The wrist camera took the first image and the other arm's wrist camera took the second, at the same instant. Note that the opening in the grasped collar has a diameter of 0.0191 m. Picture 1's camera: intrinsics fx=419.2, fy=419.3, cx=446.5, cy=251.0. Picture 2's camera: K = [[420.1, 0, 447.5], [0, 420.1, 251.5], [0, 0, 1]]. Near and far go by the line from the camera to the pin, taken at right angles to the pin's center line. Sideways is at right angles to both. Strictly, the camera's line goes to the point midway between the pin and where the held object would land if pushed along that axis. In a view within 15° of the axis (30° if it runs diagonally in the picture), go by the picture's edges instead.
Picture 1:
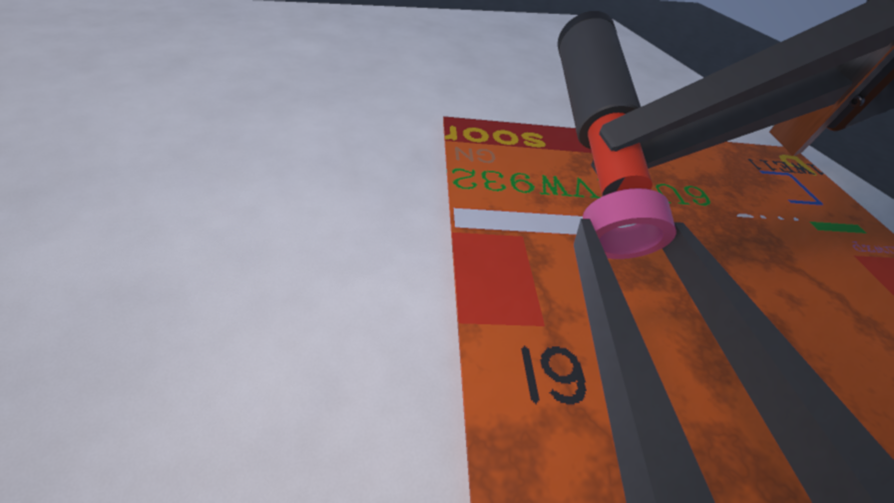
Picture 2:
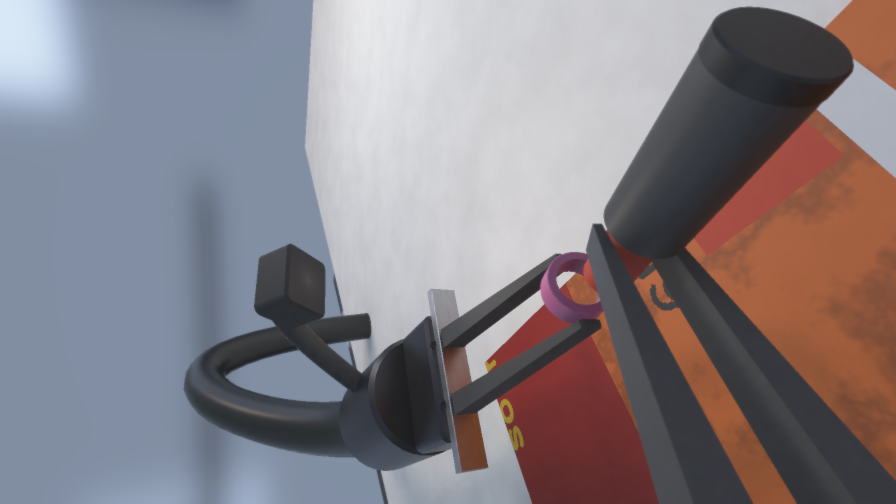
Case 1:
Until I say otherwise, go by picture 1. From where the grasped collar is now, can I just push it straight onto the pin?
No. Swing the grasped collar's back end 3° right, pivoting on its leading end. Move the grasped collar 2.5 mm right and 5.3 mm away from the camera. Then slide it straight on.
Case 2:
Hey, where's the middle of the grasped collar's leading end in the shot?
(624, 212)
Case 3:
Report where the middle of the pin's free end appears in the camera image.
(626, 190)
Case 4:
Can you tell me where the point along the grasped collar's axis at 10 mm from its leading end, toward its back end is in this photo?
(629, 239)
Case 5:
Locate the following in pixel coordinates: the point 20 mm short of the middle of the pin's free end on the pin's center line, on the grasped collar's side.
(640, 240)
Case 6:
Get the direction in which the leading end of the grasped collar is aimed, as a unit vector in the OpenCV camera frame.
[0.04, -0.88, 0.47]
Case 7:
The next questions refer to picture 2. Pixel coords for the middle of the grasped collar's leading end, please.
(581, 281)
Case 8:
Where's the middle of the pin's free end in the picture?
(606, 275)
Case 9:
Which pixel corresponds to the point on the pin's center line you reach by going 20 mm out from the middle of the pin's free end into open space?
(587, 301)
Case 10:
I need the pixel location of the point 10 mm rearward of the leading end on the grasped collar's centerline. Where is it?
(573, 292)
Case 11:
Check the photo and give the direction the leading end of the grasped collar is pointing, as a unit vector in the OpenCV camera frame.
[0.07, -0.51, -0.86]
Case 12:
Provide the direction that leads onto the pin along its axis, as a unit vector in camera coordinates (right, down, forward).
[0.07, -0.55, -0.83]
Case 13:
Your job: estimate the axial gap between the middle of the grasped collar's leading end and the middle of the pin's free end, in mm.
11.5
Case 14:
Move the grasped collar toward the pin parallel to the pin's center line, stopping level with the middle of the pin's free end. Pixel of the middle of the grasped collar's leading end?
(592, 264)
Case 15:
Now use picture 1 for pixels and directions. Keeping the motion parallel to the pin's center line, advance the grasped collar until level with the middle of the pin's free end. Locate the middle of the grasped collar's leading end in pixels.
(617, 184)
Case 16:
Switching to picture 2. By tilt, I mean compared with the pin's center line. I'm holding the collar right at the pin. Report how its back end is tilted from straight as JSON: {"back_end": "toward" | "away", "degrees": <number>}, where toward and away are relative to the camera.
{"back_end": "away", "degrees": 2}
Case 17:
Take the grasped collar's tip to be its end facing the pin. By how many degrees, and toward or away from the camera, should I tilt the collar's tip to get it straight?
2 degrees, away from the camera.
